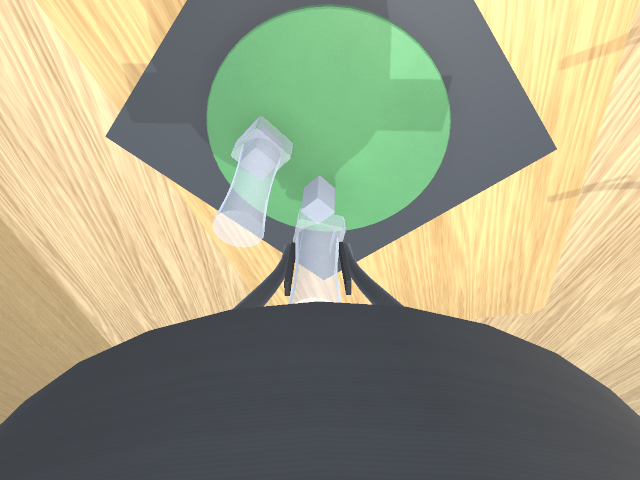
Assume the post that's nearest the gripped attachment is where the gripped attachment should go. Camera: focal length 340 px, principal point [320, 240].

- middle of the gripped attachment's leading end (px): [317, 231]
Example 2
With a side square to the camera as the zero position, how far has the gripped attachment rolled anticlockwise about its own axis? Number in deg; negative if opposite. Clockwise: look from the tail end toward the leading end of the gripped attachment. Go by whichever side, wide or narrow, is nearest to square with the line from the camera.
-10
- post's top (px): [317, 211]
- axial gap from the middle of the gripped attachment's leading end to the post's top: 19.8 mm
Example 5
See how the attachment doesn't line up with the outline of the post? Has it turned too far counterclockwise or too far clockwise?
counterclockwise
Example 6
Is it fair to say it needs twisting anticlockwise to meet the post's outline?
No
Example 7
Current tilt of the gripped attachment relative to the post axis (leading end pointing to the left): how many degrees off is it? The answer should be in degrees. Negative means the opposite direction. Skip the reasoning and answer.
1
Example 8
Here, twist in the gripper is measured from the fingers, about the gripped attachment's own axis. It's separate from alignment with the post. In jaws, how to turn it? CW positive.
-13°
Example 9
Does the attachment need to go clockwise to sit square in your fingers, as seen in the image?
No
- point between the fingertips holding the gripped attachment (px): [317, 246]
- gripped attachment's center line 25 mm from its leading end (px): [316, 258]
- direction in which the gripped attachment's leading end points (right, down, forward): [0.01, -0.47, 0.88]
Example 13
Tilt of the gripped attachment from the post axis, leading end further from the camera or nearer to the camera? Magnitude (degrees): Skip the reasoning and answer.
18° further
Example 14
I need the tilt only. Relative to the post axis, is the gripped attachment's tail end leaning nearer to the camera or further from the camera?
nearer
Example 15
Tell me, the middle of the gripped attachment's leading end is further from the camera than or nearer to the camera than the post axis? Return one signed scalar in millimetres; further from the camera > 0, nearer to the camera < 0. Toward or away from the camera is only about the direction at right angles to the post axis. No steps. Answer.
-4.3
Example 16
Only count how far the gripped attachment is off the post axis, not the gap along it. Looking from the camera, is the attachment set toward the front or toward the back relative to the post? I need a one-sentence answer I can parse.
It is set toward the front.
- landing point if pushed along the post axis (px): [319, 205]
